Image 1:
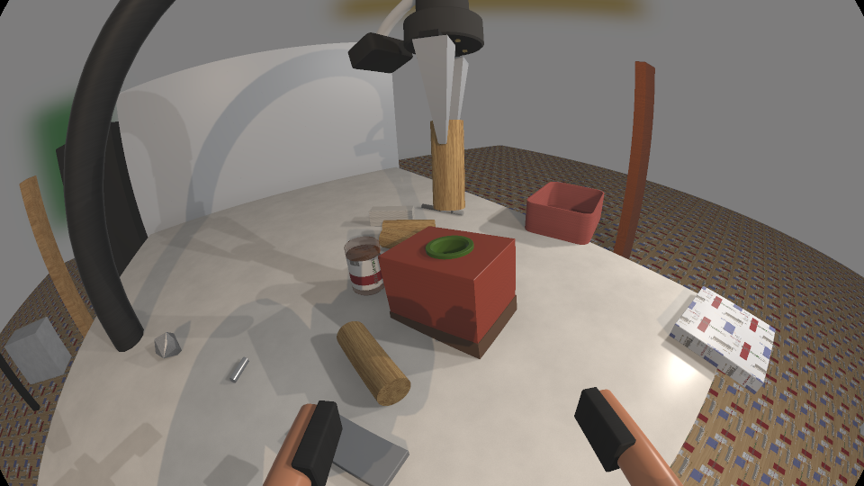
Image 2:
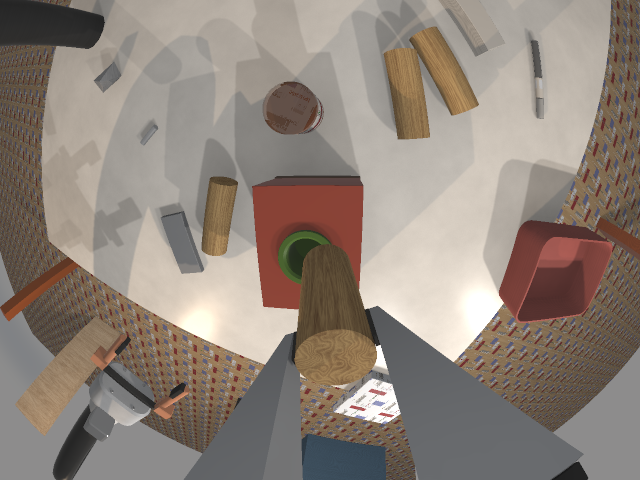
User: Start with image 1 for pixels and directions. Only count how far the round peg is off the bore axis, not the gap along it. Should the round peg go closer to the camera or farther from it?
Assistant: Closer

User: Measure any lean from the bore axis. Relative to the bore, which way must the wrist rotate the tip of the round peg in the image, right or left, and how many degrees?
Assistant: Right, 5 degrees

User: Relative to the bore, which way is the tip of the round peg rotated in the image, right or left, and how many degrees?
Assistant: Left, 5 degrees

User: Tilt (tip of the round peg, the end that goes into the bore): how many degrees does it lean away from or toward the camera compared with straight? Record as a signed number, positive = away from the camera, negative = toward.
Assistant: -5°

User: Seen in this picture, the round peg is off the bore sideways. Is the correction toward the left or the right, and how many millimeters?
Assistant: Toward the left, 3.9 mm

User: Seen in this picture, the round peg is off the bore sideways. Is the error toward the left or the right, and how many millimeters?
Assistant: Toward the right, 3.9 mm
